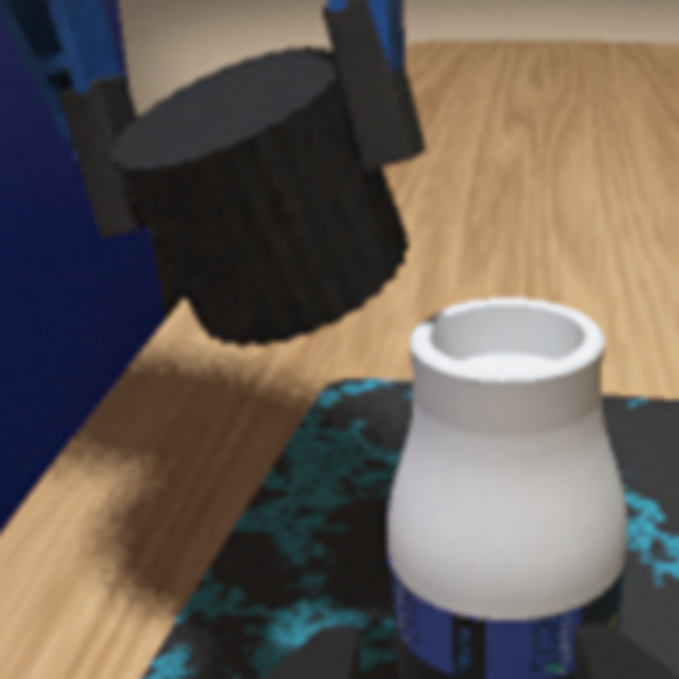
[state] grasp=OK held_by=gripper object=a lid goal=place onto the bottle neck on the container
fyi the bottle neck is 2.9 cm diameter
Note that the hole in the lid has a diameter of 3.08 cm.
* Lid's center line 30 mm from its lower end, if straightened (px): (284, 91)
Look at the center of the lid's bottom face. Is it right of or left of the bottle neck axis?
Left
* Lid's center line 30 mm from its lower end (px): (229, 113)
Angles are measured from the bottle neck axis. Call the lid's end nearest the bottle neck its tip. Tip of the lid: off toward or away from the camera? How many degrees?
Away, 11°
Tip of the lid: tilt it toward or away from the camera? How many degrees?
Toward, 11°
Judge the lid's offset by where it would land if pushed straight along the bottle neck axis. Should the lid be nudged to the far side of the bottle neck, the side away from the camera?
No
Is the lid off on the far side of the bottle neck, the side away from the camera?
Yes
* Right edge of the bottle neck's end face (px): (598, 330)
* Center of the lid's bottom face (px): (301, 275)
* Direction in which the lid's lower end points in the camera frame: [0.29, 0.66, 0.69]
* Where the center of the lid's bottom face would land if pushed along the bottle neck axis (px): (305, 310)
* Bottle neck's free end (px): (507, 334)
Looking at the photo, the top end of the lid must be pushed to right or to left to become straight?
right
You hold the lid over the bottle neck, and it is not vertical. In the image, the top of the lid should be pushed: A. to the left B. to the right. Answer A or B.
B
